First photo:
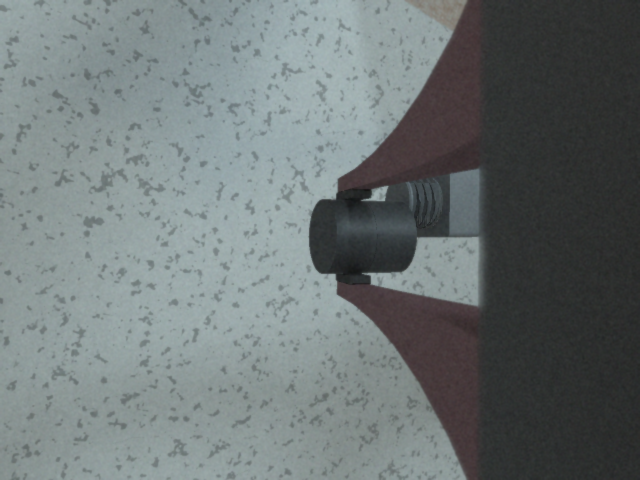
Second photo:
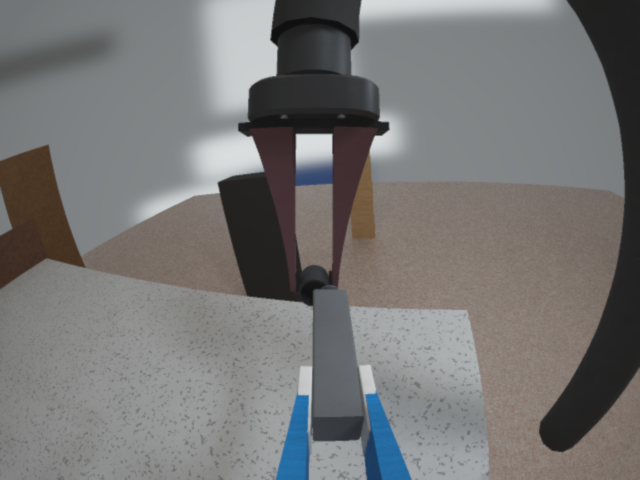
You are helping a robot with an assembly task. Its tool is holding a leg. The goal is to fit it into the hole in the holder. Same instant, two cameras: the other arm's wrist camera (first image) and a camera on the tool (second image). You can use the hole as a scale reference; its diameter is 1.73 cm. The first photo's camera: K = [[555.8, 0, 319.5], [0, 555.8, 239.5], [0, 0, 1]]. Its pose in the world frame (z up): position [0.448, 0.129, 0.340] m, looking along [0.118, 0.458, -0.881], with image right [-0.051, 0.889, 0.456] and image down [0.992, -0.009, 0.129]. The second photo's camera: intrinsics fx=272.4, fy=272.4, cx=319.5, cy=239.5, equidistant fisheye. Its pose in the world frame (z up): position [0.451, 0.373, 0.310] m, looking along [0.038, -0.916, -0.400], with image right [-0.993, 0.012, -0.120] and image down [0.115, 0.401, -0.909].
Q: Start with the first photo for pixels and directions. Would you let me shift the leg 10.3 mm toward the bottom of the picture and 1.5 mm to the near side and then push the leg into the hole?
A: Yes. It's already straight, so go ahead.
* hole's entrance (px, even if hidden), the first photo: (398, 237)
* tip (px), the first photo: (396, 201)
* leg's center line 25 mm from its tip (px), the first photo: (467, 204)
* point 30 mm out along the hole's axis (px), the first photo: (482, 237)
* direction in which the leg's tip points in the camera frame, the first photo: [-0.93, 0.00, -0.37]
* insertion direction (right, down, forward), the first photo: [-0.93, 0.00, -0.37]
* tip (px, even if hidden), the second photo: (329, 295)
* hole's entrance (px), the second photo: (313, 293)
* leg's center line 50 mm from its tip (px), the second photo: (332, 343)
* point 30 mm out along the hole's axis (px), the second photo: (312, 319)
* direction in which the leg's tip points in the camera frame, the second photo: [0.00, -0.31, 0.95]
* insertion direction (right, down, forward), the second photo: [0.00, -0.31, 0.95]
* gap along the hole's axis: 0.2 mm
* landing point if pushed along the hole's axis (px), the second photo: (329, 295)
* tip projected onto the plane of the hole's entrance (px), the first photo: (396, 201)

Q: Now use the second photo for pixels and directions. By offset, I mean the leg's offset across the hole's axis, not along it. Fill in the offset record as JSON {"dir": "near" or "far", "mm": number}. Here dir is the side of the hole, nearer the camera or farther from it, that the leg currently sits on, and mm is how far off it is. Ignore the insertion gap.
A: {"dir": "far", "mm": 1.3}

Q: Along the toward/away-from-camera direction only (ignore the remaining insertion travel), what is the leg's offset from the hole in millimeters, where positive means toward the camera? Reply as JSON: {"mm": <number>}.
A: {"mm": -1.3}

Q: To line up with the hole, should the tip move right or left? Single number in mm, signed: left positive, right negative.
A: +10.3

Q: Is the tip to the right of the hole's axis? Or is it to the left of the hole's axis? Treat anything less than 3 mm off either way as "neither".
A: right
